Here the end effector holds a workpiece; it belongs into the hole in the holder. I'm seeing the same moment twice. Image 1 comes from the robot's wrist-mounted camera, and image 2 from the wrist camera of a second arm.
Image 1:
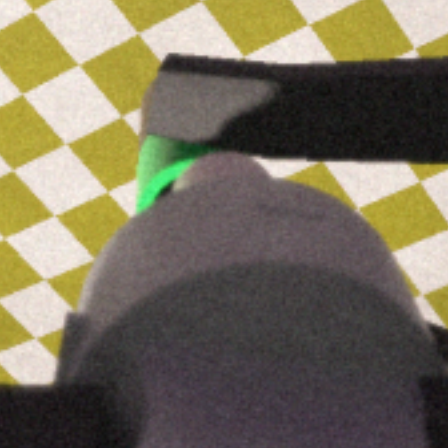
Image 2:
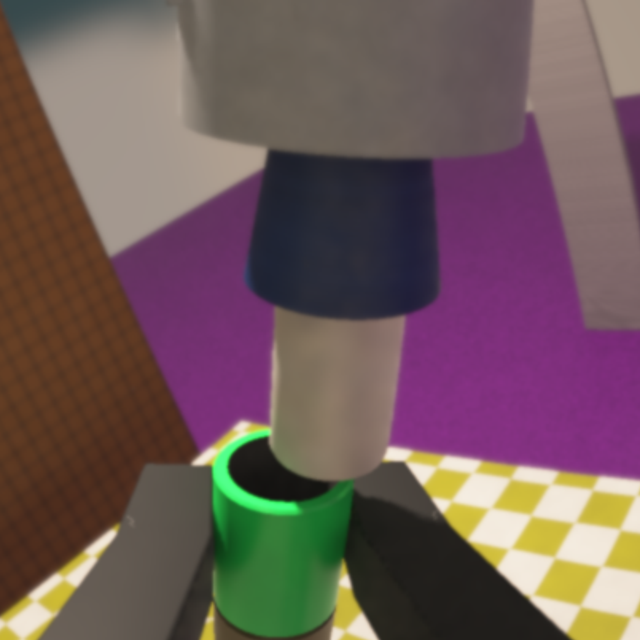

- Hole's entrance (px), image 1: (200, 221)
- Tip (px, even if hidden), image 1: (224, 201)
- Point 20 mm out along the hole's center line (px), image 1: (206, 279)
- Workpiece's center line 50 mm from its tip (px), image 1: (251, 381)
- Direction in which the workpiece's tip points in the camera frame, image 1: [0.01, -0.25, 0.97]
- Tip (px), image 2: (328, 446)
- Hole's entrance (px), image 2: (284, 466)
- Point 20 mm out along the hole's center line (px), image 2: (292, 325)
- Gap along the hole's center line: 0.5 cm
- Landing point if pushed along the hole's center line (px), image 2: (325, 475)
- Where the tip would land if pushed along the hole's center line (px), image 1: (222, 189)

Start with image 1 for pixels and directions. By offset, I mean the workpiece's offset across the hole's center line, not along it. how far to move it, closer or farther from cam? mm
farther, 4 mm

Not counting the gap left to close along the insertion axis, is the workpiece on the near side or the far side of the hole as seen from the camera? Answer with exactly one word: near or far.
near

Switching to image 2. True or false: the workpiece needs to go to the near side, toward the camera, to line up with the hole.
False

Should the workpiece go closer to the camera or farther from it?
Farther

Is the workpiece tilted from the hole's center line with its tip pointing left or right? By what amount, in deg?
0°
